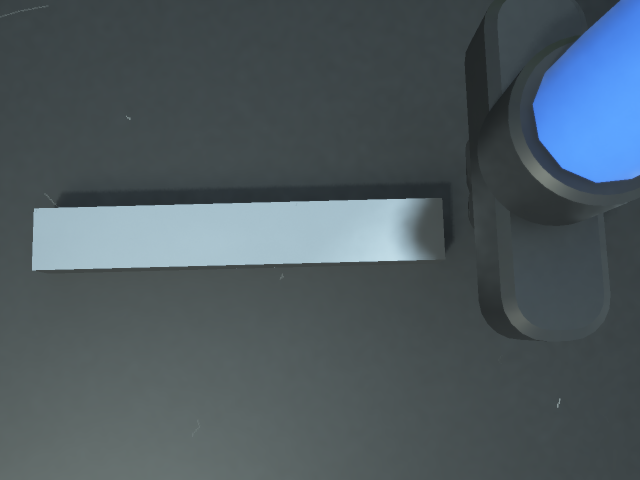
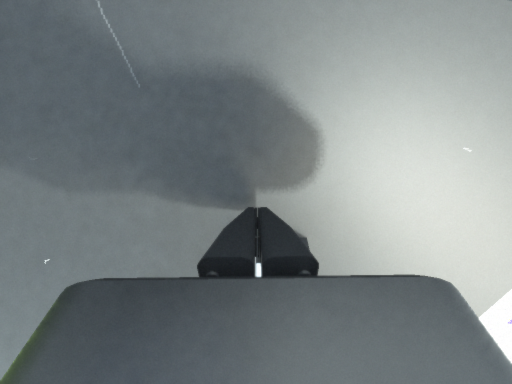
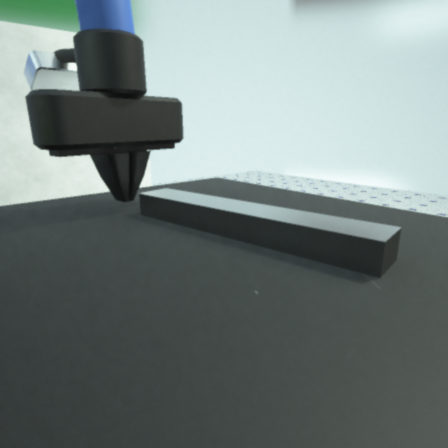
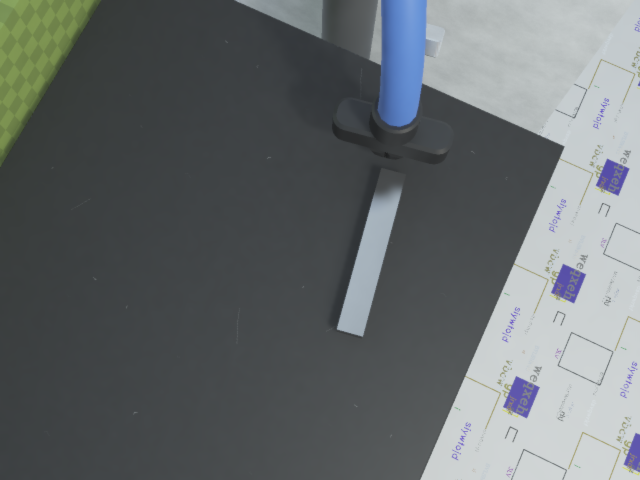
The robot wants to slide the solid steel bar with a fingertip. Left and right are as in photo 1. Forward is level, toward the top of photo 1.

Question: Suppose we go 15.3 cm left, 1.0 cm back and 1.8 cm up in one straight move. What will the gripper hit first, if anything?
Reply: The solid steel bar
